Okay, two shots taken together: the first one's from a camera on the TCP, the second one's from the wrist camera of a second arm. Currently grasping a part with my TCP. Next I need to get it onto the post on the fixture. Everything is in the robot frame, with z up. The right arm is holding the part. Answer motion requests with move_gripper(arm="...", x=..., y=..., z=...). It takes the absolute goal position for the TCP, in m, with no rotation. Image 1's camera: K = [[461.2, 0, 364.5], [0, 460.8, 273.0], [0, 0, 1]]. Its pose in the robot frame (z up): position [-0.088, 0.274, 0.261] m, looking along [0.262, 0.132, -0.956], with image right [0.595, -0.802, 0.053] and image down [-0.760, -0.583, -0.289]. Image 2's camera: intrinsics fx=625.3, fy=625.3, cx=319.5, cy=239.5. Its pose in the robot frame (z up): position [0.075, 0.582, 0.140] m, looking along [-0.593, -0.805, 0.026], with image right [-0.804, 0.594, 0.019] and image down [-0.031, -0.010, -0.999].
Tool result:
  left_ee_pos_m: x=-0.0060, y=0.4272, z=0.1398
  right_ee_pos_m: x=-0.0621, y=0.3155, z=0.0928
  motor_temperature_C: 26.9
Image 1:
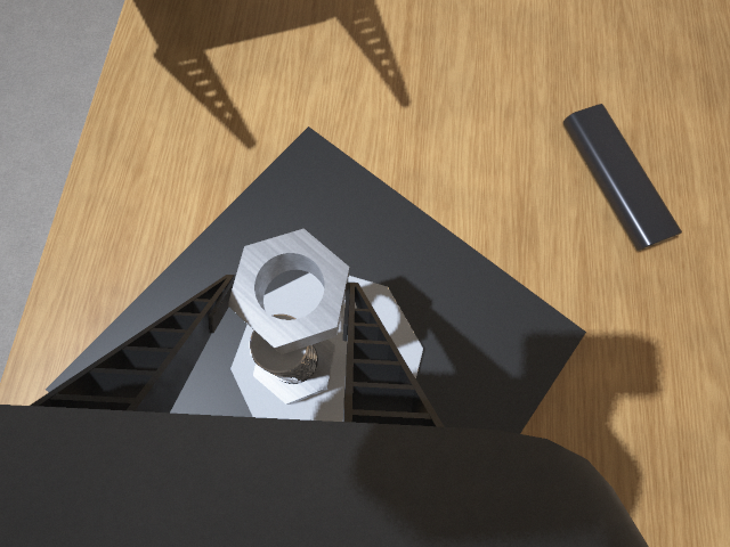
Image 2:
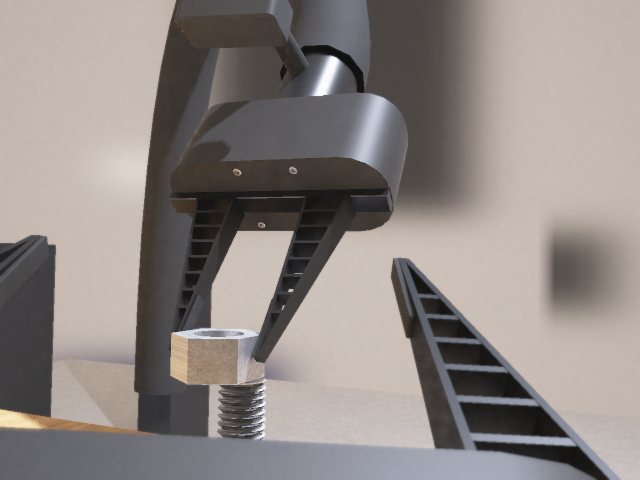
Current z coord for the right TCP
0.0928 m
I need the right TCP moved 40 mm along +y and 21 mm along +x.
move_gripper(arm="right", x=-0.0411, y=0.3555, z=0.0928)
